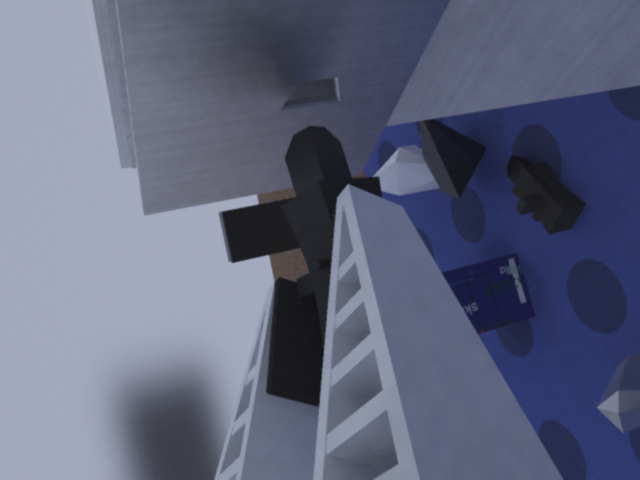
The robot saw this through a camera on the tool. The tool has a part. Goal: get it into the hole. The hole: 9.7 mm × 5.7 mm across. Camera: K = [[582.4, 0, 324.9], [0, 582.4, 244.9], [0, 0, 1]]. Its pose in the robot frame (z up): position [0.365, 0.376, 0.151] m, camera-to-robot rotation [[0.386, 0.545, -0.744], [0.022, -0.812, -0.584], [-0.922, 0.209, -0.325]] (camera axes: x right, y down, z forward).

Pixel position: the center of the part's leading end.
(311, 130)
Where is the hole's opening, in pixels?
(314, 93)
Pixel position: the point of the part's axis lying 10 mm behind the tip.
(329, 187)
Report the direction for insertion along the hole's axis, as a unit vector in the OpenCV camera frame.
[-0.32, -0.88, 0.34]
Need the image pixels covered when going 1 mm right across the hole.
6.3
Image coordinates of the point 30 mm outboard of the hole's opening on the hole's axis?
(381, 261)
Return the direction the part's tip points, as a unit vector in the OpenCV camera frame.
[-0.29, -0.94, 0.16]
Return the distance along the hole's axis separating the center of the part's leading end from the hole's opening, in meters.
0.0043
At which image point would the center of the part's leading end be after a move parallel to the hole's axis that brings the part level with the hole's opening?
(302, 109)
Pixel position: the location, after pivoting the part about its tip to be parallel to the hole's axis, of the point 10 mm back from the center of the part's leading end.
(331, 182)
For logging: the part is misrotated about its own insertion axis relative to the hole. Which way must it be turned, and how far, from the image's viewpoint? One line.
counterclockwise 20 degrees
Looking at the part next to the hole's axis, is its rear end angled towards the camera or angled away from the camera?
away
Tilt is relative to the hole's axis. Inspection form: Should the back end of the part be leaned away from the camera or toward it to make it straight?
The back end should be leaned 10° toward the camera.
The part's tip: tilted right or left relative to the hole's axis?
right
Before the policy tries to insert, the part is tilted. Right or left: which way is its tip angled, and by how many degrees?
Right, 4 degrees
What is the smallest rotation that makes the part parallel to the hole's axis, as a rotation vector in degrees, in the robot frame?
[0, -1, 11]
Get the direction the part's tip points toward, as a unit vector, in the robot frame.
[-0.75, 0.66, 0.02]
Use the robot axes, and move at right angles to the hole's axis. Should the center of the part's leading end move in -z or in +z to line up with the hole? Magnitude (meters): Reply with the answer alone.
0.0013 m -z
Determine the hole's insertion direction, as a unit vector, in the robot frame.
[-0.86, 0.51, 0.00]
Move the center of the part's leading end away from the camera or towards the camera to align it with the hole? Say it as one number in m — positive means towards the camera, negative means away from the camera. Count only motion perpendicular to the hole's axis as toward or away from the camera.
0.0029
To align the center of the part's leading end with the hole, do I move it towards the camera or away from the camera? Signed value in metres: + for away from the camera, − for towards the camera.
-0.0029
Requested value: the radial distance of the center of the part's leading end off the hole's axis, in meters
0.0039
